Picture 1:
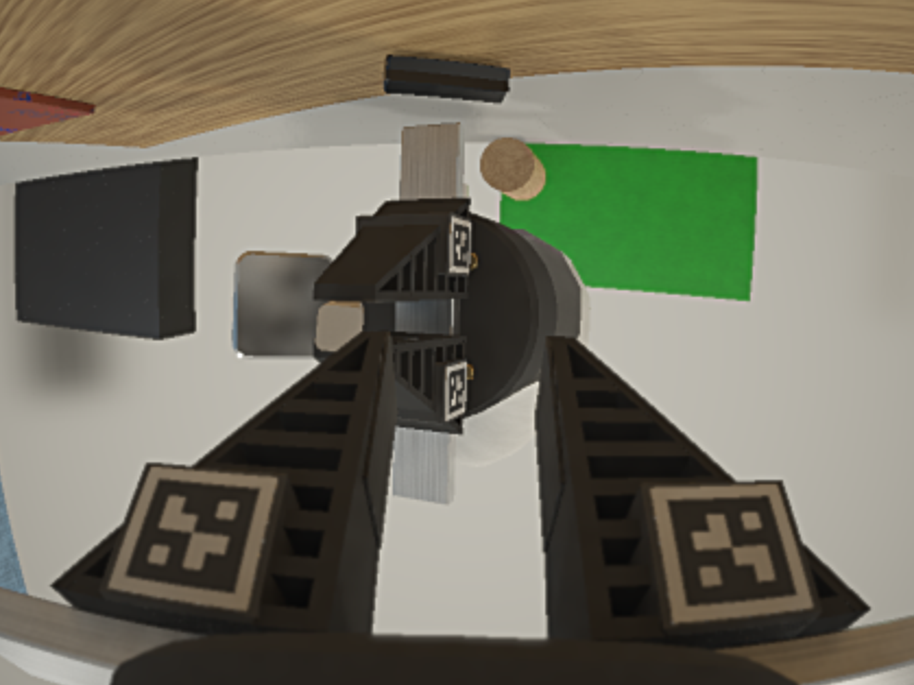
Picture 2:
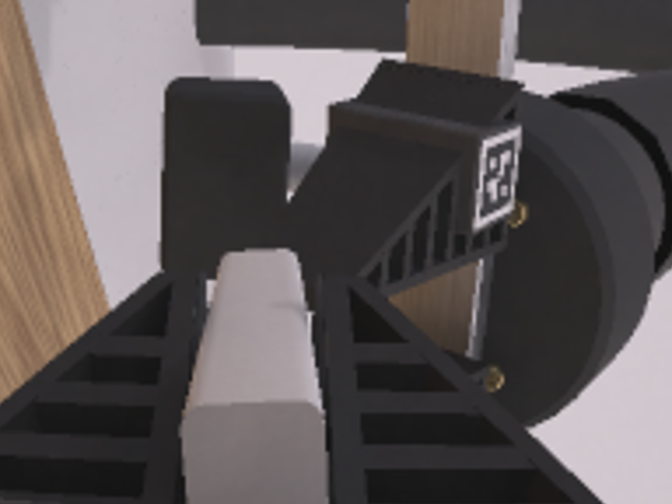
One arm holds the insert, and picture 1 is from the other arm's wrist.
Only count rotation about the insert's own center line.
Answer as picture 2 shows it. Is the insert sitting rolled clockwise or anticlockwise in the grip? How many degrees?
5° anticlockwise
